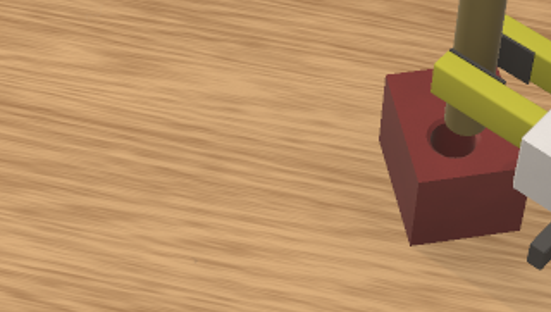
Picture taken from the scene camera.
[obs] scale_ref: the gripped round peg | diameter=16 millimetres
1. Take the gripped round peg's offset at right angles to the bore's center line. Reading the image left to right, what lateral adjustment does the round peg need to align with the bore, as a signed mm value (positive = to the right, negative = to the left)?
-3 mm

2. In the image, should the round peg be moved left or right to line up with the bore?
Left

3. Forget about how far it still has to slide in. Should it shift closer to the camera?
No

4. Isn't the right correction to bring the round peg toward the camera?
No

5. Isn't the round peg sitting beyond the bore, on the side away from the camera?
No
